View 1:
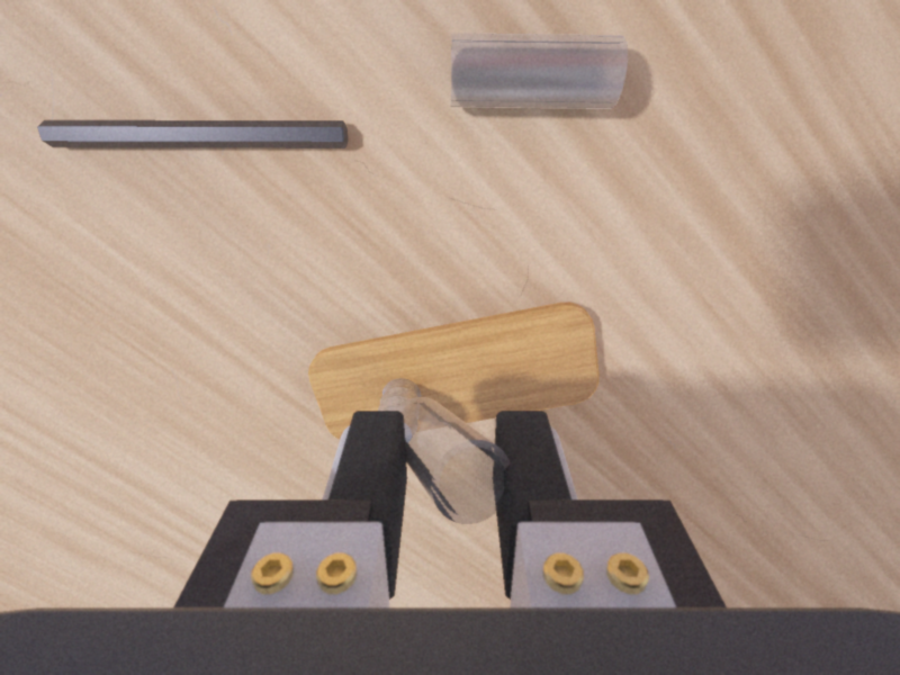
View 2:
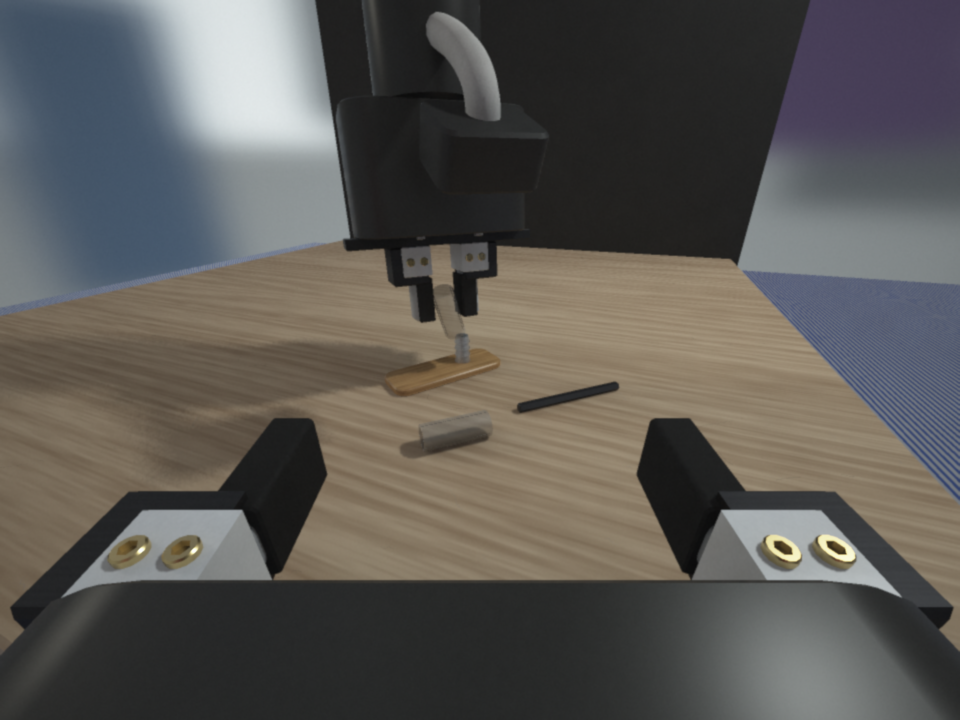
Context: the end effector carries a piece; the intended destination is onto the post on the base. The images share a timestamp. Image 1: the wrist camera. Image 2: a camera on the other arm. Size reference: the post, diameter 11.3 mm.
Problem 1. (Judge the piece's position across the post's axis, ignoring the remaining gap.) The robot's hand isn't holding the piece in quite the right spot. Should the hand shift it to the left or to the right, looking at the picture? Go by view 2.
It should shift it to the right.
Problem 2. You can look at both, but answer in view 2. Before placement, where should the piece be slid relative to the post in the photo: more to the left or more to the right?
It should be slid more to the right.
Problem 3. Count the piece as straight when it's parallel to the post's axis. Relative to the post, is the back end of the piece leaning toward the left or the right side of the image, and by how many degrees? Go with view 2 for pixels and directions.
Toward the left side, 11.5 degrees
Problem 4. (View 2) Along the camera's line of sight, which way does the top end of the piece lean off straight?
Toward the camera
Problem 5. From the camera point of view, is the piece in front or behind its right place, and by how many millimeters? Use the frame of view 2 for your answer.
In front, 7.9 mm
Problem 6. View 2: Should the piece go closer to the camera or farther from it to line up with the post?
Farther
